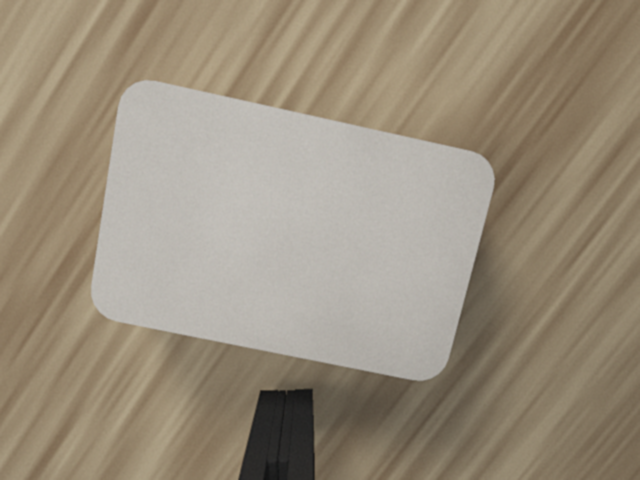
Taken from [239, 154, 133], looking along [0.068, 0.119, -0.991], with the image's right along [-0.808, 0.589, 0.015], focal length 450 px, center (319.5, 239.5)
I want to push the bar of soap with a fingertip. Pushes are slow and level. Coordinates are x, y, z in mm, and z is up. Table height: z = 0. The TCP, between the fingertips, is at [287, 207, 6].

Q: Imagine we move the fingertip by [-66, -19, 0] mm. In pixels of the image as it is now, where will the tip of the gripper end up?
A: [433, 240]

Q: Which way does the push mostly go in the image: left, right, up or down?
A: up

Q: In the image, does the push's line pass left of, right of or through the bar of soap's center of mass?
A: Right of it

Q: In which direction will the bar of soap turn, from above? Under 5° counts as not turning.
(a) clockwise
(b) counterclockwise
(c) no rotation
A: b

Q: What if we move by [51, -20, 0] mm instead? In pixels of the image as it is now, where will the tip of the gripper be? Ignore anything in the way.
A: [112, 462]
